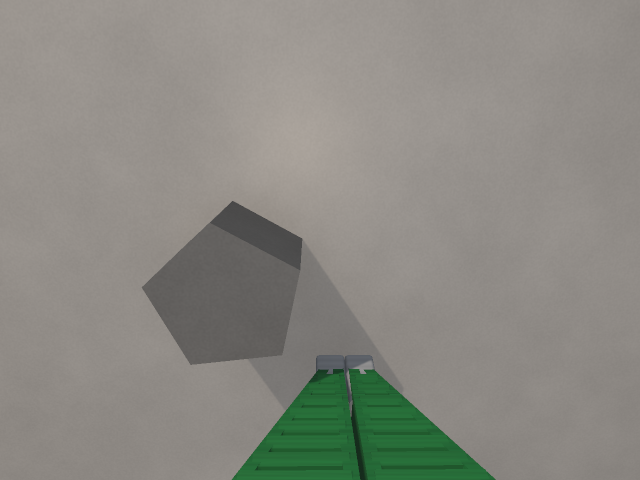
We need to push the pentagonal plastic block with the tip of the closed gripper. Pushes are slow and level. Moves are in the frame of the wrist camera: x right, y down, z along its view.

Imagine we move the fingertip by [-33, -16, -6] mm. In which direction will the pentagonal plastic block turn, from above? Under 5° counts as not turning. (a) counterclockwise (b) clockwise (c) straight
b

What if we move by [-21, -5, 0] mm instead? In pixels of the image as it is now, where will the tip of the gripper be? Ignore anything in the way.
[280, 347]

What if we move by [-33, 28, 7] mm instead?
[249, 434]
